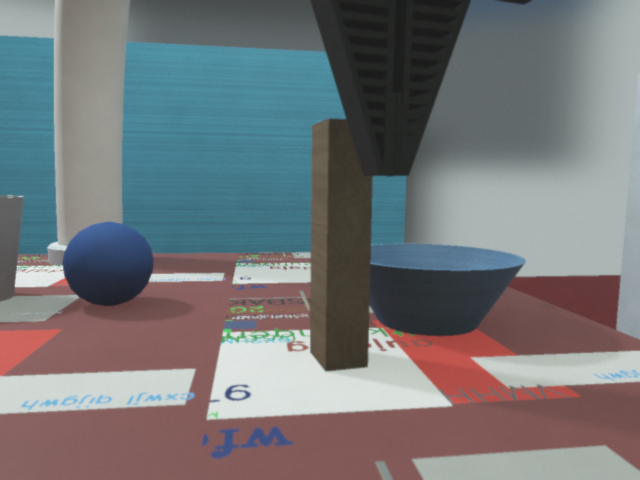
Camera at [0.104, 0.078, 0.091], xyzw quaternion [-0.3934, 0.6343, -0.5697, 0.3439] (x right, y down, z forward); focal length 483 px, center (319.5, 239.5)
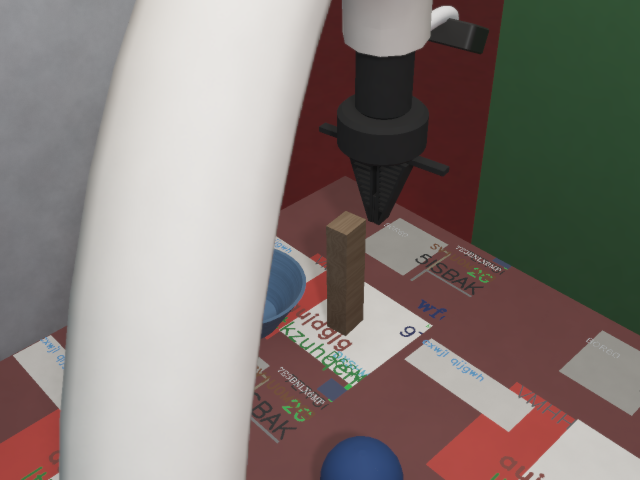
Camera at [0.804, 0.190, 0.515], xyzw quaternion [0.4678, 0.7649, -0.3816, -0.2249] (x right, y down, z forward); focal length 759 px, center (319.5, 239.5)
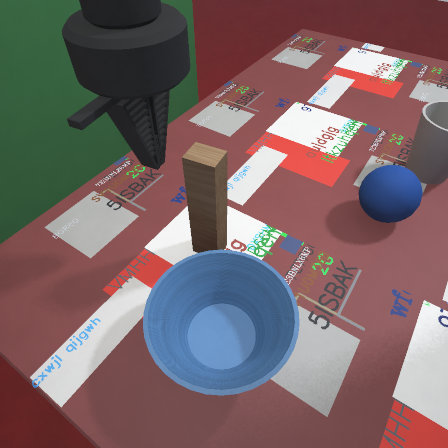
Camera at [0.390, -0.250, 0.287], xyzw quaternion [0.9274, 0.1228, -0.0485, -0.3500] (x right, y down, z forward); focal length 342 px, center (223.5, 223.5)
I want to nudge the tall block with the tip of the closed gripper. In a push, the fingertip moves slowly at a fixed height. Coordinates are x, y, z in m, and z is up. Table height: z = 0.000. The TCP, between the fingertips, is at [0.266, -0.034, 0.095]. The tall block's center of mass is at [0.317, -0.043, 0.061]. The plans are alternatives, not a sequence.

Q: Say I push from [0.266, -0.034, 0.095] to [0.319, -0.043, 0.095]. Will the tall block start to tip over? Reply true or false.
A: true

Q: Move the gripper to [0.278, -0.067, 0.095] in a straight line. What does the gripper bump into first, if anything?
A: Nothing
